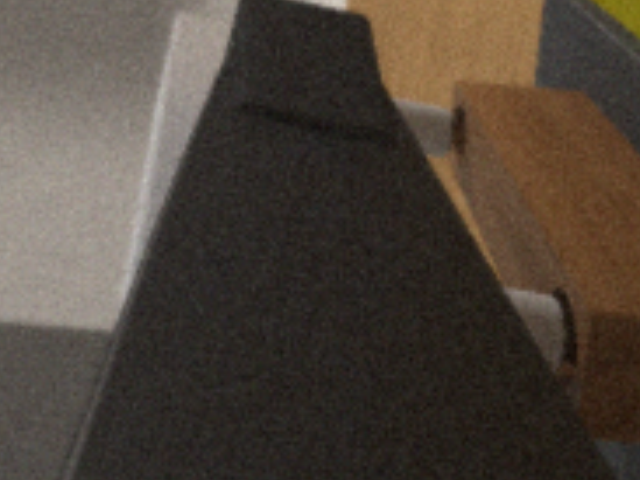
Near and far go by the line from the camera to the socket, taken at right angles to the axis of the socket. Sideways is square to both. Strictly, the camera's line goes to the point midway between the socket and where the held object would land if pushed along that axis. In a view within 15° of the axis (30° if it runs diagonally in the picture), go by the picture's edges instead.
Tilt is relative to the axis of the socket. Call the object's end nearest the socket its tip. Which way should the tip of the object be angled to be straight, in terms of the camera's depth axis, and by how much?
Toward the camera, 4°

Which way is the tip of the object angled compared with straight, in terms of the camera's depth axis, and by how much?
Away from the camera, 4°

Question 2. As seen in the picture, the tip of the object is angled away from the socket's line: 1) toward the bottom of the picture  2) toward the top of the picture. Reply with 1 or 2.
1

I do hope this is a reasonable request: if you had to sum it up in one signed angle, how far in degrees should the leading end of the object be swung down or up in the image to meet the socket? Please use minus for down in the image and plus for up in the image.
+6°

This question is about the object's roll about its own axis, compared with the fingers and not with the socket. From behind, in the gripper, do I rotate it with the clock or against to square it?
with

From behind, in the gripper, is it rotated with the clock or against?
against

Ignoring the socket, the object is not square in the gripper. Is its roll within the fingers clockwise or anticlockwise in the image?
Anticlockwise
